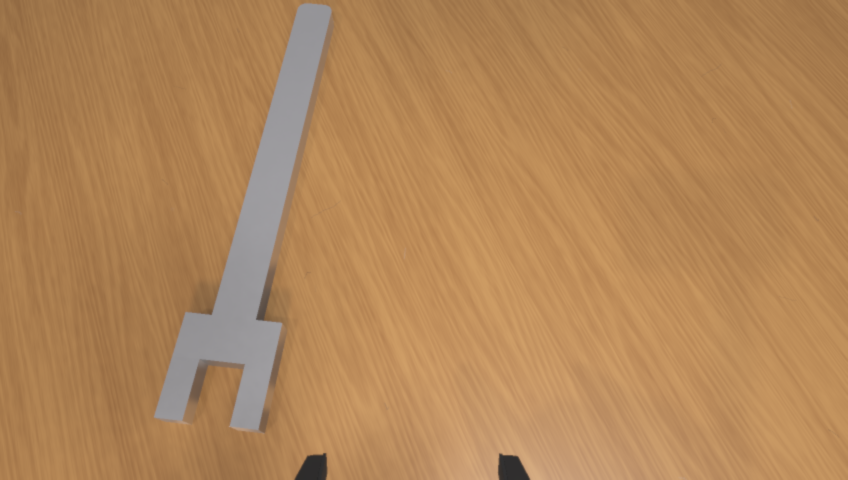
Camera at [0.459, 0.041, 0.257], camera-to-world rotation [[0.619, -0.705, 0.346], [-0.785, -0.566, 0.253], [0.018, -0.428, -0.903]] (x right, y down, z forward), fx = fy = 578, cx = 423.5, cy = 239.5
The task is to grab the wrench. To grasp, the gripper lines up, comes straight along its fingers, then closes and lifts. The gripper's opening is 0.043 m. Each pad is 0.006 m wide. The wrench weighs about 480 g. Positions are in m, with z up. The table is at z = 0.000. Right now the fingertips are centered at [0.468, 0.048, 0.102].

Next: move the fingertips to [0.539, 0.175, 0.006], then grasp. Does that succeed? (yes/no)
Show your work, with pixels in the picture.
Open fingertips: [259, 188] and [346, 189]
Their height above the table: 0.006 m
Way in: a finger hits the wrench at [254, 198].
Answer: no

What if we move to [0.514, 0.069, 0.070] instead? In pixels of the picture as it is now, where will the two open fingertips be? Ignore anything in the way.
[387, 314] and [514, 315]

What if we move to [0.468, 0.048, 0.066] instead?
[342, 471] and [482, 472]

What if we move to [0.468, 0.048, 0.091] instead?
[332, 465] and [492, 466]

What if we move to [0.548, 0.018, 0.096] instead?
[590, 304] and [735, 305]

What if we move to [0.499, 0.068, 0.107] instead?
[347, 318] and [506, 319]

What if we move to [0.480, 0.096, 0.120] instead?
[207, 291] and [379, 292]
